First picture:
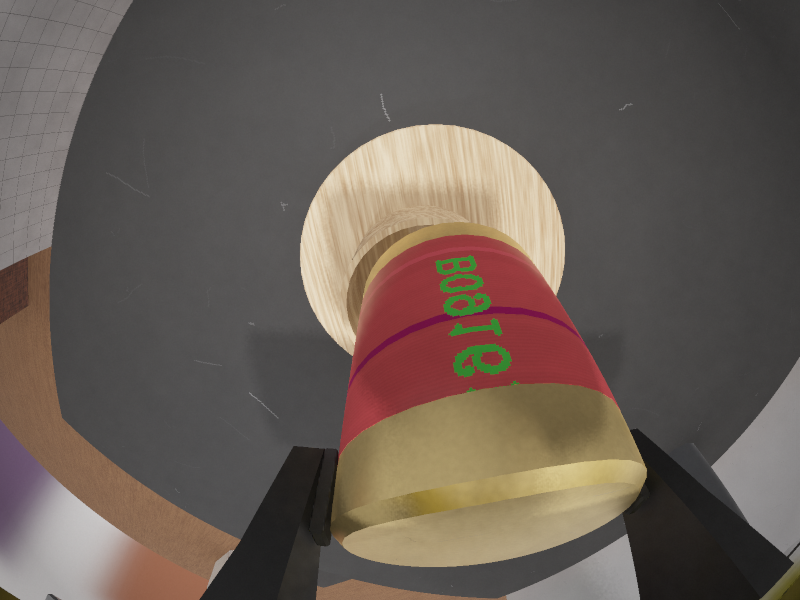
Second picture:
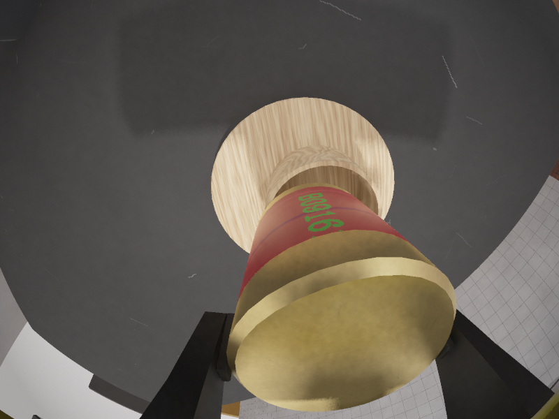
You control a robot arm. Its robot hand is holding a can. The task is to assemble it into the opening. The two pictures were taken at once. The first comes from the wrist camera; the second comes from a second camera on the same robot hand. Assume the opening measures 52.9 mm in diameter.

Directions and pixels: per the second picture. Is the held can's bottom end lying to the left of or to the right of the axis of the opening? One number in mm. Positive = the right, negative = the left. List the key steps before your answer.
Leading end at (313, 239), opening at (325, 220)
Gap along the axis ≈ 7.9 mm
Pushed straight in, it lands at (311, 229)
Its miss has a component of 15.4 px to the left
Scale that way ≈ 2.12 px/mm
Offset = 15.4 / 2.12 = 7.3 mm
Answer: -7.3
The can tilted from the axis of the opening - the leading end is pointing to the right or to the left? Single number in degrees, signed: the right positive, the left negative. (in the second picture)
-4
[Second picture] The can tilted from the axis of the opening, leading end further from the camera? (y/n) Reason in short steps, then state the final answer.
Leading end at (313, 239)
50 mm back along its center line: (338, 318)
If it were straight, that would be at (332, 339)
The difference has a component of 16.5 px nearer to the camera
At about 1.76 px/mm, that's 16.5 / 1.76 = 9.4 mm
Its back end leans asin(9.4 / 50) = 11° that way, so its leading end points further from the camera
Answer: yes
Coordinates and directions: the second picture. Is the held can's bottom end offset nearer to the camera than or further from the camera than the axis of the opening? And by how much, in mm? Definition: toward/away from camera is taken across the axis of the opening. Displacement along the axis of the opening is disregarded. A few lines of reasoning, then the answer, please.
The second picture: leading end at (313, 239), opening at (325, 220)
The first picture: leading end at (452, 302), opening at (429, 307)
Let g be the gap along the axis, d the offset away from the second picture's camera, and s the offset to the right in the second picture
s ≈ -7.2 mm
In the second picture it looks 6.5 mm out along the axis: 0.54 g + 0.84 d + 0.05 s = 6.5
In the first picture it looks -0.1 mm out along the axis: 0.43 g - 0.9 d + 0.09 s = -0.1
Solving: g = 7.8 mm, d = 3.1 mm
Answer: further, 3.1 mm
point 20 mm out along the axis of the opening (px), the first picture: (435, 339)
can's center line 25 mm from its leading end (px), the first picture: (465, 365)
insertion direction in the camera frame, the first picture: [0.00, -0.40, 0.92]
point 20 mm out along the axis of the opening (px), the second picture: (333, 246)
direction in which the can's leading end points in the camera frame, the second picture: [0.00, -0.29, 0.96]
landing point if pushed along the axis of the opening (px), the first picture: (448, 292)
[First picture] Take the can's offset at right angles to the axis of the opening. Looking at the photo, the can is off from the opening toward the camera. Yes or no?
Yes
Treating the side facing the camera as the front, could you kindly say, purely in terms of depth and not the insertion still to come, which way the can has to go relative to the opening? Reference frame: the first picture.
Toward the back
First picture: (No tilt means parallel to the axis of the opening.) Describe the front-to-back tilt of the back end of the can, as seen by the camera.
Leaning away from the camera
